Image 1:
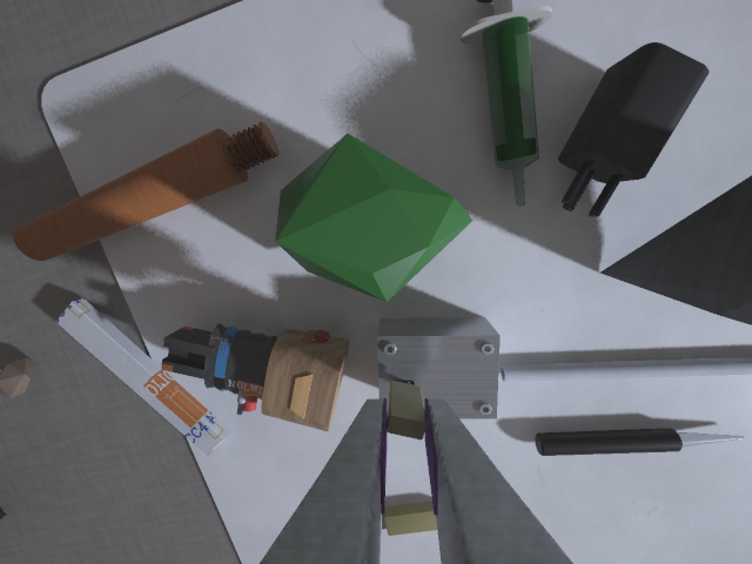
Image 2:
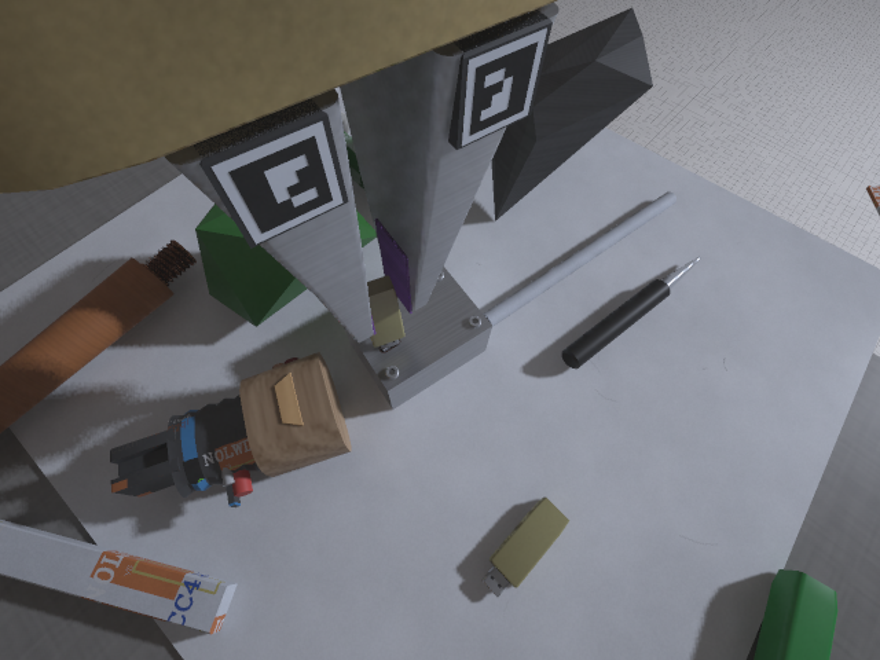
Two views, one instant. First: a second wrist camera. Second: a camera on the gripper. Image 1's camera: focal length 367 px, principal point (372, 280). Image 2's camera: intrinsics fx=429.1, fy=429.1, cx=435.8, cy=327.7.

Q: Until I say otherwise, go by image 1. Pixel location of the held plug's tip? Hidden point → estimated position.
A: (403, 384)
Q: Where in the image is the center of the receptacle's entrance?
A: (403, 384)
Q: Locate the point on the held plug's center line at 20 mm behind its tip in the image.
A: (405, 403)
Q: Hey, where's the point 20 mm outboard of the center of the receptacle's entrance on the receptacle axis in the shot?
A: (404, 407)
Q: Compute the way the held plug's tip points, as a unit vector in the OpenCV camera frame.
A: [0.06, -0.09, 0.99]
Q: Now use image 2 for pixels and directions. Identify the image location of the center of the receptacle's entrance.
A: (389, 345)
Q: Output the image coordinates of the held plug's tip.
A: (389, 344)
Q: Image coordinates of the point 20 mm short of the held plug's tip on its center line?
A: (382, 318)
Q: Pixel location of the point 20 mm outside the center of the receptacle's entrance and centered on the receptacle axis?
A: (385, 323)
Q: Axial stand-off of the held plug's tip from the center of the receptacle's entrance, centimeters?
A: 0.03 cm
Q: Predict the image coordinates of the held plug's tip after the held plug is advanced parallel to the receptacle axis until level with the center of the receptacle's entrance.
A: (390, 344)
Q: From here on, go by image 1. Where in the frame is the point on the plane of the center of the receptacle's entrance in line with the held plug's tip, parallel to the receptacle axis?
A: (403, 384)
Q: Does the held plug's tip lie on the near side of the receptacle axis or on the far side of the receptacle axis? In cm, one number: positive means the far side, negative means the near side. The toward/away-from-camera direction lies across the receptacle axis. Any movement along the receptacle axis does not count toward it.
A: 0.00
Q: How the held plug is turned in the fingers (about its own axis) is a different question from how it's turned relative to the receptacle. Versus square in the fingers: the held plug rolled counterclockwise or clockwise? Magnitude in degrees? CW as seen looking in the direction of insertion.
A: 12 degrees clockwise
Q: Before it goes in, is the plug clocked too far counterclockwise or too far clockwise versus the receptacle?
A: clockwise
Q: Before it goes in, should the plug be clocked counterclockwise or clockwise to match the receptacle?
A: counterclockwise
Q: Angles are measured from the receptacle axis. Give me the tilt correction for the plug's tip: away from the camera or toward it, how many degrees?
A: Toward the camera, 6°
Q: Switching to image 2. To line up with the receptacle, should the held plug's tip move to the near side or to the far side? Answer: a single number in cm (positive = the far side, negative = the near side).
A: 0.00
